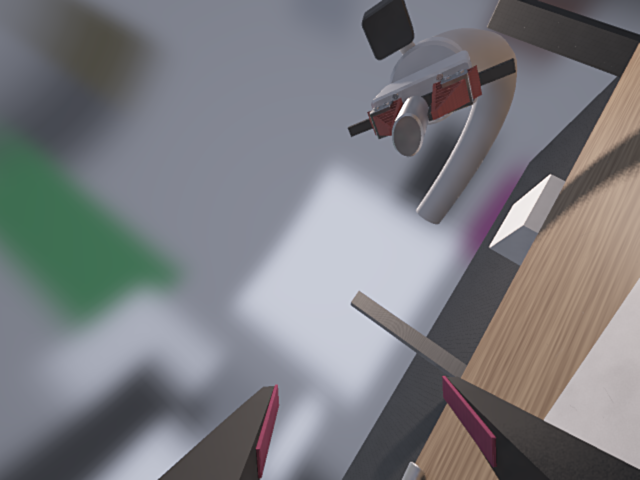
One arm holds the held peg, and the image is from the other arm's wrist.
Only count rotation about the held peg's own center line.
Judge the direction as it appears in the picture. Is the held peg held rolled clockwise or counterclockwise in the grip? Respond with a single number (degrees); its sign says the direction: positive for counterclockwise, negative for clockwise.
-16
